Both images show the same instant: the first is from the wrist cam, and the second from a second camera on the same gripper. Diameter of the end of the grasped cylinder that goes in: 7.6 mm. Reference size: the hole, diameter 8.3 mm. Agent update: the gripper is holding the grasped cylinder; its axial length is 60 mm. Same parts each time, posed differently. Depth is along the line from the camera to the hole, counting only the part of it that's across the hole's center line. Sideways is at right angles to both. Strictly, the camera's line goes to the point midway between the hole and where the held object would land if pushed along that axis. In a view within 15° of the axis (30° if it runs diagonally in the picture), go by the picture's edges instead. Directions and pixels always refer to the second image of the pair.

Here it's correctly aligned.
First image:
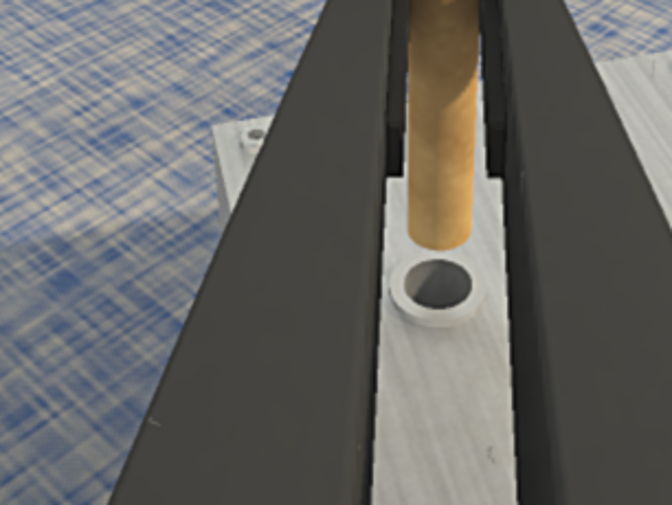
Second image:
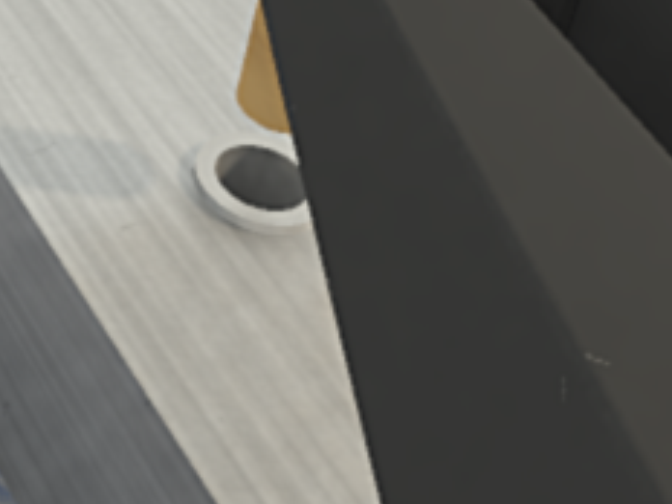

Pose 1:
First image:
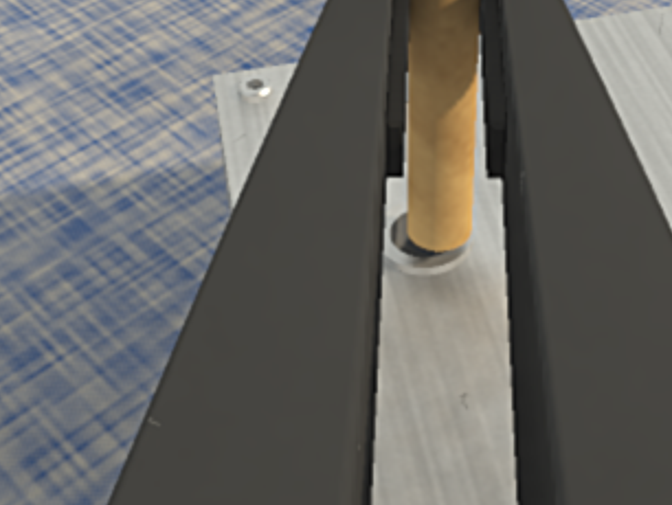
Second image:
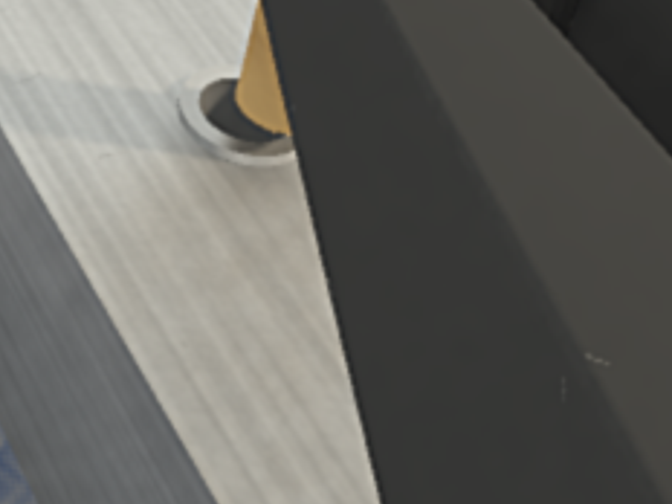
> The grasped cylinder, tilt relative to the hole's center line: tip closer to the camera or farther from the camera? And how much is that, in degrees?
Closer, 2°
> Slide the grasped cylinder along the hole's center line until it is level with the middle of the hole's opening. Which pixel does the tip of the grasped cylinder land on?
[274, 128]
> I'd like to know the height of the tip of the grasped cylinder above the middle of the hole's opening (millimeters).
2.5 mm
